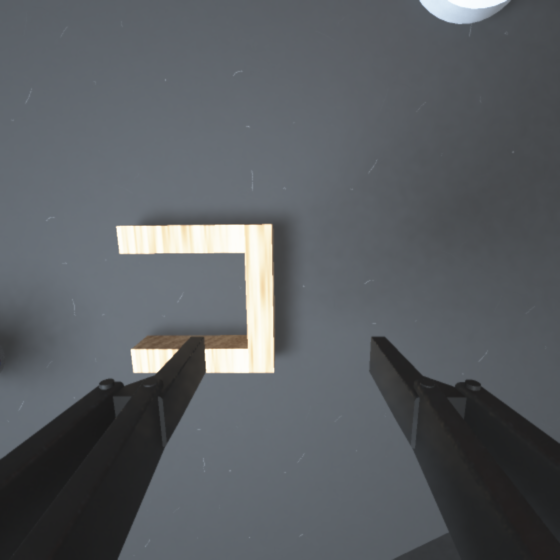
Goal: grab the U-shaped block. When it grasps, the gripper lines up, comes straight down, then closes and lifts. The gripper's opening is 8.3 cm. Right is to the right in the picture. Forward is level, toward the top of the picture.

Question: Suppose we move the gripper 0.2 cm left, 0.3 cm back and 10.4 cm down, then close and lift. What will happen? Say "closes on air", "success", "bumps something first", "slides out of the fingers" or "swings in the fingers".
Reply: success

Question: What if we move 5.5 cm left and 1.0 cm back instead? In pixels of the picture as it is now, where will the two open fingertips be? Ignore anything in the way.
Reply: (99, 371) and (259, 371)

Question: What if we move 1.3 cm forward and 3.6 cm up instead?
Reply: (179, 363) and (397, 363)
